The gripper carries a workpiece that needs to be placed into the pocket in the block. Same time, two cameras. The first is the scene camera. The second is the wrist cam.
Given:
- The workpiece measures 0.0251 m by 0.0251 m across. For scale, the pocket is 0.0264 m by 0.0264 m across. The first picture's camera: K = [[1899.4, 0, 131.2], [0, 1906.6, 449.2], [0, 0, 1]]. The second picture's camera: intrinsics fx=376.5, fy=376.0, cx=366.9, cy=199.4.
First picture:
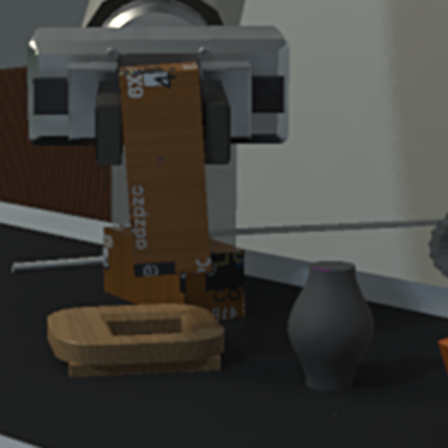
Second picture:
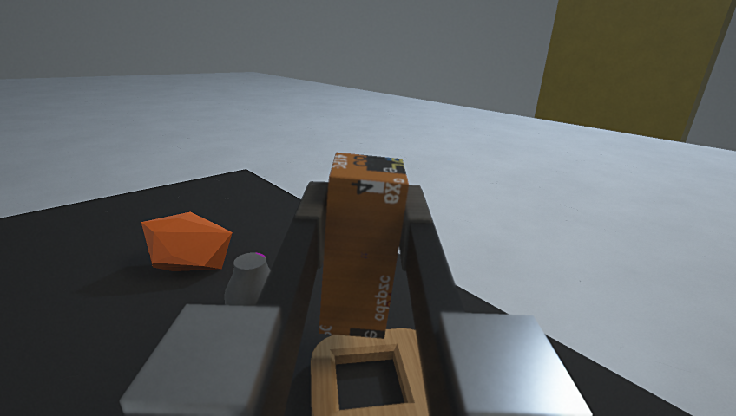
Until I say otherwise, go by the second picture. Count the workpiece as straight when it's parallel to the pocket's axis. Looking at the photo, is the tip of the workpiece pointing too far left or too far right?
It's pointing too far left.
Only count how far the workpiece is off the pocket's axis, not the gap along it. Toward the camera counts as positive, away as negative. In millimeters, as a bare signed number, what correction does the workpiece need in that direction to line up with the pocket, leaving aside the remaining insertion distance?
10.6
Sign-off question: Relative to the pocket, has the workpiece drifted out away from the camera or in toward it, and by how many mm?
Out away from the camera, 10.6 mm
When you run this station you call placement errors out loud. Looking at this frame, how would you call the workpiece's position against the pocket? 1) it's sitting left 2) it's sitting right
1
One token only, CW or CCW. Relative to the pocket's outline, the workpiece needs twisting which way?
CCW
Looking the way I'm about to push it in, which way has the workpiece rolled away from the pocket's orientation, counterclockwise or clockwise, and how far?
Clockwise, 9°.
